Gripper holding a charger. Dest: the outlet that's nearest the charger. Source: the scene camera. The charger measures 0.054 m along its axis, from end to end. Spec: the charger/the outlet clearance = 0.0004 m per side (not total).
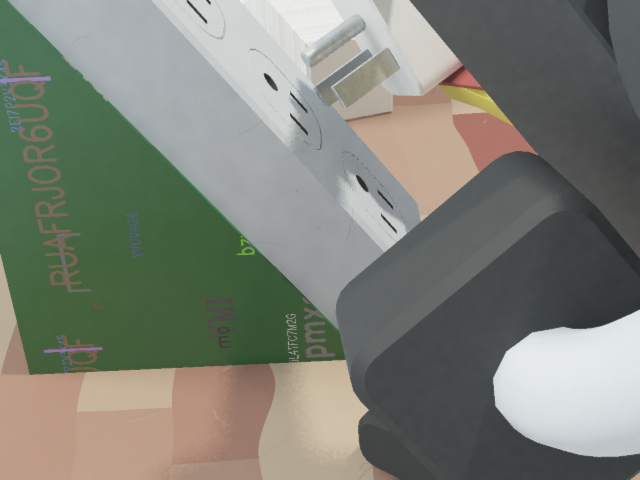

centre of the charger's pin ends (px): (317, 80)
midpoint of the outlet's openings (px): (285, 98)
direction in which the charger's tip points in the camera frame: [-0.78, 0.60, -0.20]
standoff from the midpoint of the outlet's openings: 9.2 mm
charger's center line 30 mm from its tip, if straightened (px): (415, 7)
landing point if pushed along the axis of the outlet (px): (289, 102)

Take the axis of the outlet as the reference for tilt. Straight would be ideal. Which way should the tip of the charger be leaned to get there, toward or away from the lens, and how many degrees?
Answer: Away from the lens, 30°

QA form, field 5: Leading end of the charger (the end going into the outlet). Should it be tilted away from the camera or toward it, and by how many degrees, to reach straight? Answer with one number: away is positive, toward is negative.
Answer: 30°

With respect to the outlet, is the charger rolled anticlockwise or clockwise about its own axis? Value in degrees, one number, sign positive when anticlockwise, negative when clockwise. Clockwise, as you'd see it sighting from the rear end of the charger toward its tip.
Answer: -8
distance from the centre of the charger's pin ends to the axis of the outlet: 1.3 mm
